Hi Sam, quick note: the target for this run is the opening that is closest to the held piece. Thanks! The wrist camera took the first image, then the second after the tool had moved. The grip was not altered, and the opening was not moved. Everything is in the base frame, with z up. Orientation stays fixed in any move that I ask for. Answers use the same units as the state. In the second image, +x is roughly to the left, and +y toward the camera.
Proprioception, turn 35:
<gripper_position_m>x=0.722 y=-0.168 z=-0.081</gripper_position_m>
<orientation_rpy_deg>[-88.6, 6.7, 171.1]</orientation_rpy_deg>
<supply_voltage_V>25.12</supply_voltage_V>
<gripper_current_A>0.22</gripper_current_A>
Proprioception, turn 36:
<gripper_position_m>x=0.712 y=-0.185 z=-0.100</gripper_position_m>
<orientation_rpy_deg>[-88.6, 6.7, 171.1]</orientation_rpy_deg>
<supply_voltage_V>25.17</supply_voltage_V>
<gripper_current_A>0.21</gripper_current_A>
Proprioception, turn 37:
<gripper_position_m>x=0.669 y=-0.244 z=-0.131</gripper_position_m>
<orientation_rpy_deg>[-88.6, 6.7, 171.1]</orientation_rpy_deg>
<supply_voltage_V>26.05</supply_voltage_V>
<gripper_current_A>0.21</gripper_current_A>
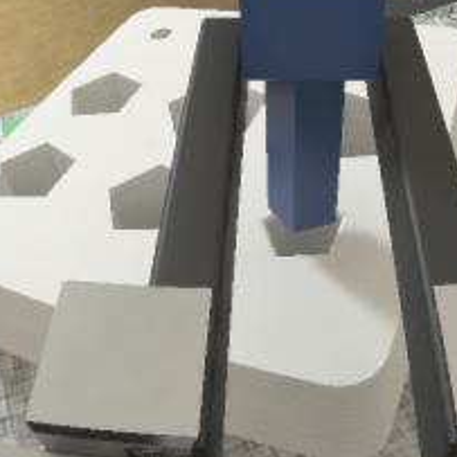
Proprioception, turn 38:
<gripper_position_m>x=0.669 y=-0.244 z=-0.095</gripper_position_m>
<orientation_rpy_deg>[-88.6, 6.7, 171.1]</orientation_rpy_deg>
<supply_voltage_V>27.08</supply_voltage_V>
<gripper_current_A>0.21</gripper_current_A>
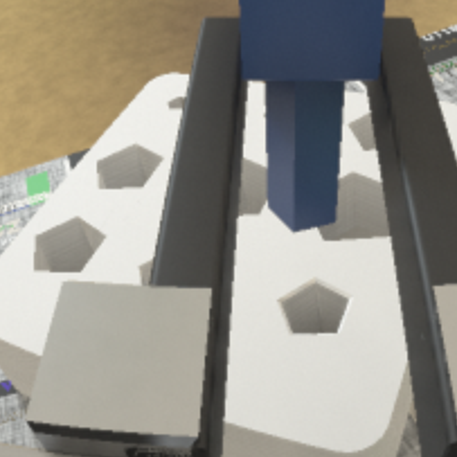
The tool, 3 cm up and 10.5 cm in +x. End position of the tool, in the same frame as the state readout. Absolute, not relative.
x=0.774 y=-0.244 z=-0.065
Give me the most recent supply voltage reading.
27.08 V
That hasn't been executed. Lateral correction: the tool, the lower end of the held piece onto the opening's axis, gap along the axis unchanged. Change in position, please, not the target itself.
x=0.001 y=0.000 z=0.000
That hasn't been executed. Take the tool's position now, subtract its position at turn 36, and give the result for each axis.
x=-0.043 y=-0.059 z=0.005
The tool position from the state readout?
x=0.669 y=-0.244 z=-0.095
